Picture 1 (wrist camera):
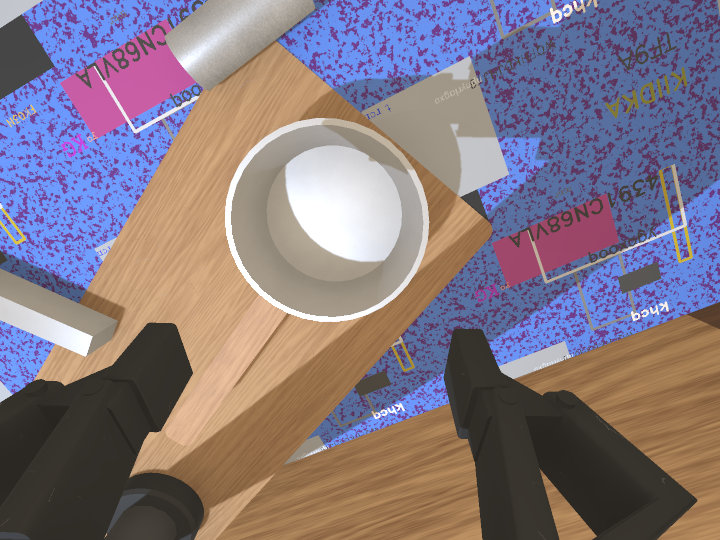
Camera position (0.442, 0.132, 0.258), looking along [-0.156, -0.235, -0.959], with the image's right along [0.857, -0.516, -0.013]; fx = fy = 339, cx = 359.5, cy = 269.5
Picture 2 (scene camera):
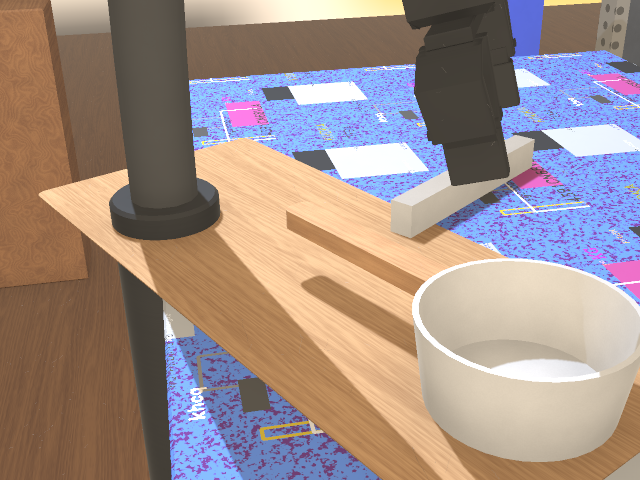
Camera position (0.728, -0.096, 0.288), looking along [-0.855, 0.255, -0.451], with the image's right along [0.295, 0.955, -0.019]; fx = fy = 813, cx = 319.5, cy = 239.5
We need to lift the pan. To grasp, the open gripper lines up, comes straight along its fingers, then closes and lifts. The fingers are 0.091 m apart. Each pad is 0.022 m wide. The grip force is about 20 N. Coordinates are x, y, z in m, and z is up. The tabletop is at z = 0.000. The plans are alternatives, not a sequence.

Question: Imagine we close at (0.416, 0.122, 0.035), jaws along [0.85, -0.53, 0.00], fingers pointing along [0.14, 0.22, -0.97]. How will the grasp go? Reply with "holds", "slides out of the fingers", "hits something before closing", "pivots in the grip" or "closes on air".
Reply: hits something before closing

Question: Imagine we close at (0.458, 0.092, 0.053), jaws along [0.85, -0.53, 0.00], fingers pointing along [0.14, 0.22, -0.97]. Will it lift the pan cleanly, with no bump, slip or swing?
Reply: No.

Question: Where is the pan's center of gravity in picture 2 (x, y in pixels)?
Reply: (505, 354)
